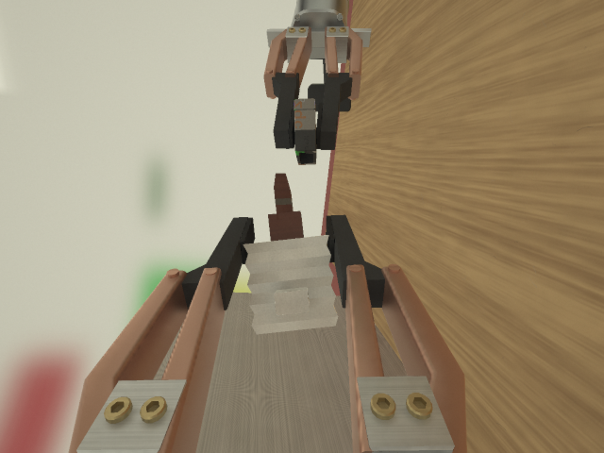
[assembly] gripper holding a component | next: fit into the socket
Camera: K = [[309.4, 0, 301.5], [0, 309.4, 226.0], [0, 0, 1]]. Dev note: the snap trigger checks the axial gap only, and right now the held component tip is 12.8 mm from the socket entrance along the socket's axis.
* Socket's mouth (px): (306, 158)
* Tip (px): (281, 176)
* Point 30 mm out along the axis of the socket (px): (307, 208)
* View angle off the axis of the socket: 75.9 degrees
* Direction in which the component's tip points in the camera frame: [-0.11, -0.99, 0.03]

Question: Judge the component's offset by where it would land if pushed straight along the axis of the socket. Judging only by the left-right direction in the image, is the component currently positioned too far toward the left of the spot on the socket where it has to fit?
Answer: Yes

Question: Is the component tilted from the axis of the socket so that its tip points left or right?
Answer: Left

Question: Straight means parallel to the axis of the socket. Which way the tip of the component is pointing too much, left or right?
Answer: It points too much to the left.

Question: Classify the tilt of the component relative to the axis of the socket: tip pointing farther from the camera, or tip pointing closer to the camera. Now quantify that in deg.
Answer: Farther, 0.3 degrees

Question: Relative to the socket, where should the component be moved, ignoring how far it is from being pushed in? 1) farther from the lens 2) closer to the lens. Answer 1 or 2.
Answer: 1

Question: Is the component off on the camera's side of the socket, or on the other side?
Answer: the camera's side

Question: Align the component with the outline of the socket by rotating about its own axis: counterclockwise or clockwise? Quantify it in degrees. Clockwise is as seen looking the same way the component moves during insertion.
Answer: Counterclockwise, 1.5 degrees
